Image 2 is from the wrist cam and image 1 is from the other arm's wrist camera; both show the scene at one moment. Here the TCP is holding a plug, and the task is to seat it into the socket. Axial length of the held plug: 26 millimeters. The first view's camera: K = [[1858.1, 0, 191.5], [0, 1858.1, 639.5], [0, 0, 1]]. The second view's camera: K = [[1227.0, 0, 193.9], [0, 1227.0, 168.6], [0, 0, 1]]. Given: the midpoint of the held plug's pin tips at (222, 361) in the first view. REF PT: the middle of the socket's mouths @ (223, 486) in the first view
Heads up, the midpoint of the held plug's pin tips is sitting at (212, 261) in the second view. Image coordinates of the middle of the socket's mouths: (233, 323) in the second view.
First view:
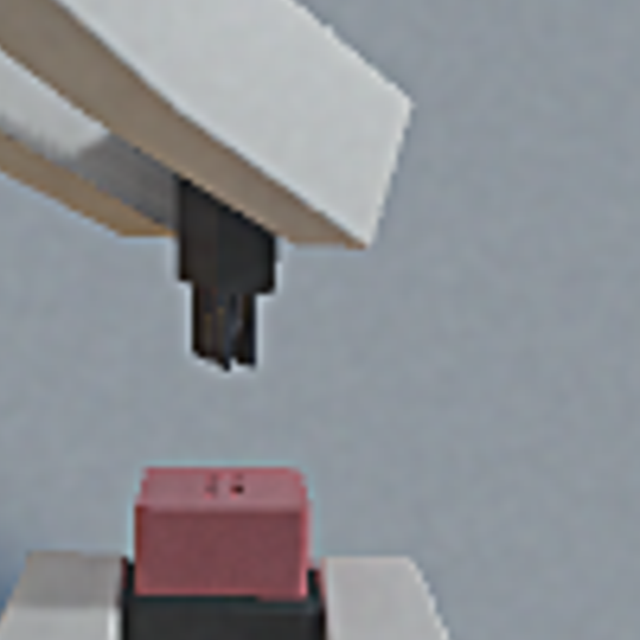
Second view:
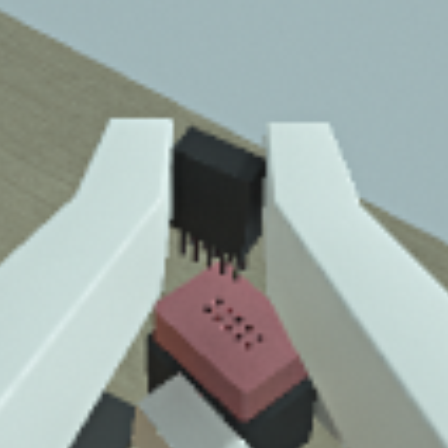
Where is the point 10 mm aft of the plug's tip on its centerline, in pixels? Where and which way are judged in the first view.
(224, 260)
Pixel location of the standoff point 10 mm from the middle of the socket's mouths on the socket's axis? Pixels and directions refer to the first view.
(225, 386)
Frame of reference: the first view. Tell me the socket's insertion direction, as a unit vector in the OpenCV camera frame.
[-0.01, 0.97, 0.25]
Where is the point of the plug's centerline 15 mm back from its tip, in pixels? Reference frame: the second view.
(216, 200)
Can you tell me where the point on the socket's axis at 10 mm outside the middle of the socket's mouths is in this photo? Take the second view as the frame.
(234, 285)
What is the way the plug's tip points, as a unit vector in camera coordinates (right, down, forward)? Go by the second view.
[-0.03, 0.69, 0.72]
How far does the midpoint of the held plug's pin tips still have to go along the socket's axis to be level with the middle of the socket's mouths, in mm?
11.9 mm
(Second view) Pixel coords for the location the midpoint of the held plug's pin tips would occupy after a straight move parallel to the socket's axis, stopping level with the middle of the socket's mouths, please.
(211, 306)
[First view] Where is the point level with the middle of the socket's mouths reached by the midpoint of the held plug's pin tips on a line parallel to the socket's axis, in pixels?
(220, 478)
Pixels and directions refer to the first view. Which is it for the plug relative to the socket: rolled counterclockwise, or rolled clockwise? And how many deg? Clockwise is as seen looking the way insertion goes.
18° counterclockwise
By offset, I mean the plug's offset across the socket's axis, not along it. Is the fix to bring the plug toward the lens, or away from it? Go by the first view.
Toward the lens, 5.1 mm.
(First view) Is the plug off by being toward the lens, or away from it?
Away from the lens, 5.1 mm.
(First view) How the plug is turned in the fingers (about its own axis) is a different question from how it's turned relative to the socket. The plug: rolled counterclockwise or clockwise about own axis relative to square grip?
clockwise
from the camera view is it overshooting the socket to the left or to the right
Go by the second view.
to the left
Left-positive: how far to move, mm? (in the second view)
-3.7 mm
